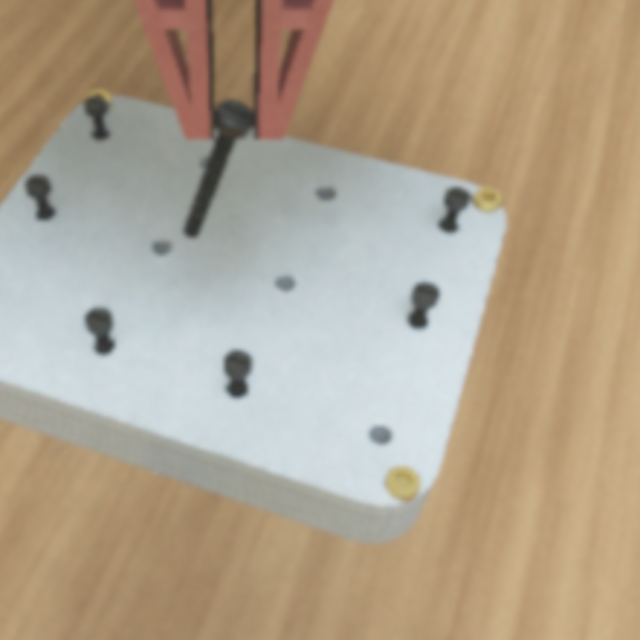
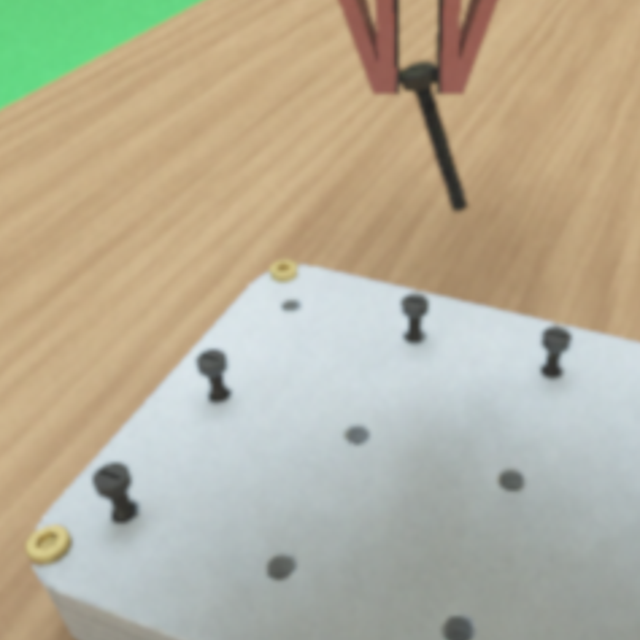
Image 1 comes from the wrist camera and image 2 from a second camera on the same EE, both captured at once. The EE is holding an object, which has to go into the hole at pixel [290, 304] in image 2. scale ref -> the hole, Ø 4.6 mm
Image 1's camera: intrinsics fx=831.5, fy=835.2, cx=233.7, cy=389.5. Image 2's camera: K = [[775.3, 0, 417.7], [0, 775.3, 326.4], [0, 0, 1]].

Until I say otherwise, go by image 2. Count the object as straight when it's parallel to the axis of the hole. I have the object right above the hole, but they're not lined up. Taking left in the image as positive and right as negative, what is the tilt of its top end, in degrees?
17.0°

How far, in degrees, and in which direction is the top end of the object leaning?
17.0° to the left

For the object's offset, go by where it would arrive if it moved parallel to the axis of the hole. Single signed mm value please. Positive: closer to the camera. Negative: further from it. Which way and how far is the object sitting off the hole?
20.1

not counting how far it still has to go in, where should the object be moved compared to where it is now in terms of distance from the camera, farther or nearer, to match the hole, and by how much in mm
farther, 20.1 mm

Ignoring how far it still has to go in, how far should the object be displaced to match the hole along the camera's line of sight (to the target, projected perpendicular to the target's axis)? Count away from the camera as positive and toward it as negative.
+20.1 mm

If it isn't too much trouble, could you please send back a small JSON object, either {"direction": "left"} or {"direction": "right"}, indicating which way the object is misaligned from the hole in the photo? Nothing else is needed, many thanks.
{"direction": "right"}

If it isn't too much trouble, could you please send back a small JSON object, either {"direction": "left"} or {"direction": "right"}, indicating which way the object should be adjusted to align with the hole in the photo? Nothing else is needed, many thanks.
{"direction": "left"}

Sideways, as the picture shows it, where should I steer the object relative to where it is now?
Further left

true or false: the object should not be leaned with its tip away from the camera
false

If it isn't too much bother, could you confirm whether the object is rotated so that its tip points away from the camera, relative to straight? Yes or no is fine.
No
